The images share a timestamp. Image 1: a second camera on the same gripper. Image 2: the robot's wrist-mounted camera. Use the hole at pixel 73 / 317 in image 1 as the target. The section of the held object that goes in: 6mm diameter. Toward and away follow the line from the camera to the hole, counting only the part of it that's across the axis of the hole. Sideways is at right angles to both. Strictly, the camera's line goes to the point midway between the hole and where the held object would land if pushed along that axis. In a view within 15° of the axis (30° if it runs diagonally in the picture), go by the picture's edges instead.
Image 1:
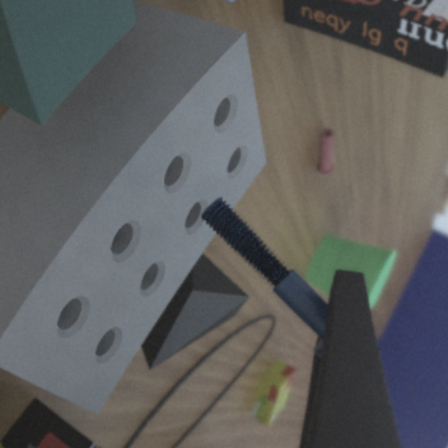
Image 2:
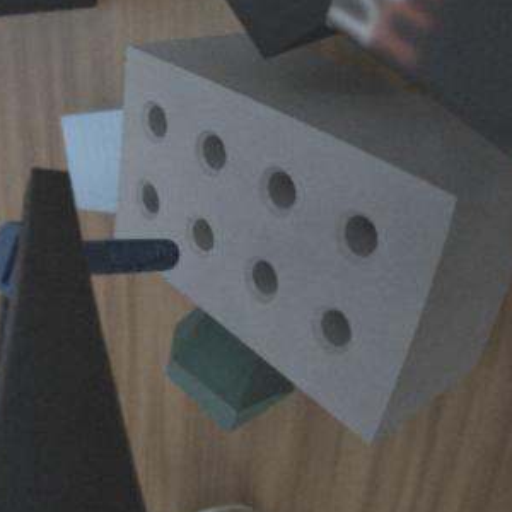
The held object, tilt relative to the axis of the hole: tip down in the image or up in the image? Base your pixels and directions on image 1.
Up
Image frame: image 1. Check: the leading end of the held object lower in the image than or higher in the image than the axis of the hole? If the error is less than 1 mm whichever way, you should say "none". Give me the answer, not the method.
Higher
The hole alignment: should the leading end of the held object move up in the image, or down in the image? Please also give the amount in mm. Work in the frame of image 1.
Down, 31.0 mm
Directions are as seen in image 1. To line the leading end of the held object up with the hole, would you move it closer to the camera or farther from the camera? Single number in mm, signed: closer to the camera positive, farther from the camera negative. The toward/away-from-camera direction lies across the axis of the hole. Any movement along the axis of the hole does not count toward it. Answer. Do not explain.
7.9
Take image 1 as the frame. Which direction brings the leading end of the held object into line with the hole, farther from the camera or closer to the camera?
Closer
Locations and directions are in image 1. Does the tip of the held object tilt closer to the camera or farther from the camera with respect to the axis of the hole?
Closer
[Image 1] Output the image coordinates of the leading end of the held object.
[210, 207]
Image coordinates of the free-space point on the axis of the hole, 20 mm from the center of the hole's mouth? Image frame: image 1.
[155, 371]
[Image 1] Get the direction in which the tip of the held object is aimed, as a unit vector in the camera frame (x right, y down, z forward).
[-0.70, -0.71, -0.07]
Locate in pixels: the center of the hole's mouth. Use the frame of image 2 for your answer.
[331, 330]
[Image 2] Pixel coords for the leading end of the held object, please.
[167, 254]
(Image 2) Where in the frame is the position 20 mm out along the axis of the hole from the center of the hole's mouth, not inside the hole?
[244, 373]
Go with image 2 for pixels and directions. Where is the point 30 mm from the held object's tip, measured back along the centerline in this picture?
[56, 259]
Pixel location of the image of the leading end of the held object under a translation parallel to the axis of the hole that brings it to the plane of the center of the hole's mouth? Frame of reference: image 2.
[210, 240]
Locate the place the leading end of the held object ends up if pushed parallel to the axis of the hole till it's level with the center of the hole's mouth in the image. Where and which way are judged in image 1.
[169, 187]
